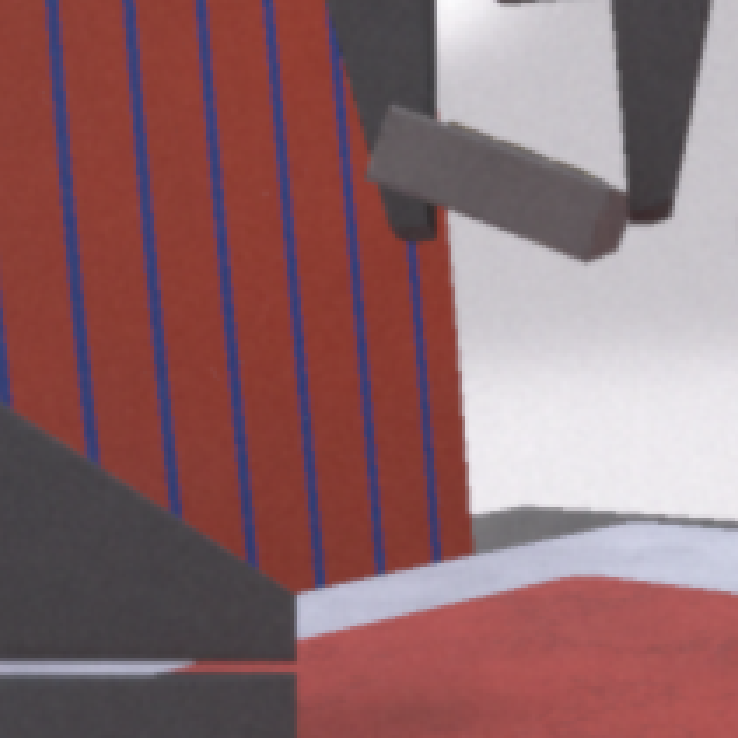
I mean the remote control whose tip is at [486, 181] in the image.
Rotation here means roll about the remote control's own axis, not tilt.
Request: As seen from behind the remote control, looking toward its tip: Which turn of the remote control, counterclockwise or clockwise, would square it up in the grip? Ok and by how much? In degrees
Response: 26.0° clockwise
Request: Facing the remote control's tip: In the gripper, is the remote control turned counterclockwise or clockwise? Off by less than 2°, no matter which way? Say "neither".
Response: Clockwise
